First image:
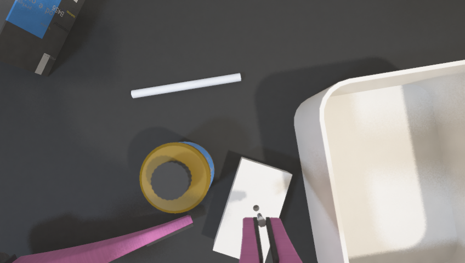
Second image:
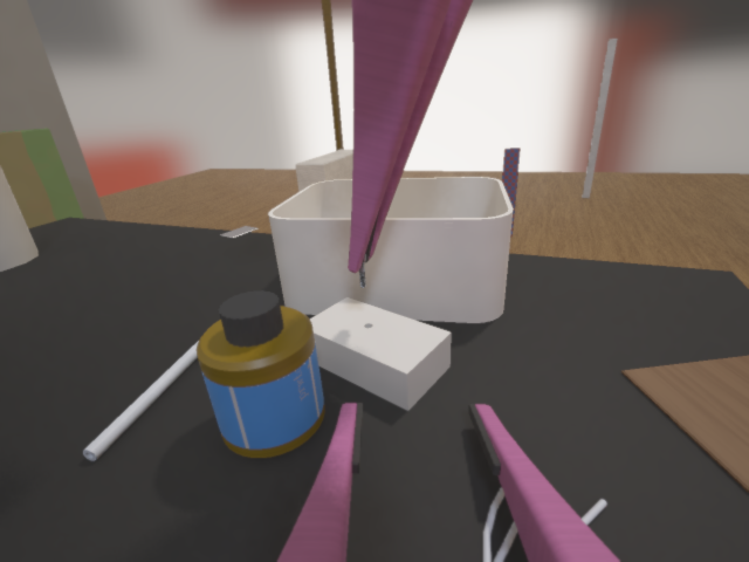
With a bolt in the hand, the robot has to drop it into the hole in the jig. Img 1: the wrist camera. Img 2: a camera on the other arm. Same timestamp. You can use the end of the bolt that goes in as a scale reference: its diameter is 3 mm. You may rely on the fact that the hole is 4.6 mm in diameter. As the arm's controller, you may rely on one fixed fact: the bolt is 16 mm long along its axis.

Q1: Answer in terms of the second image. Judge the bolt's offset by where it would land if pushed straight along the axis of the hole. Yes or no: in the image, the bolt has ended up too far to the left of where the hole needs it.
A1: Yes
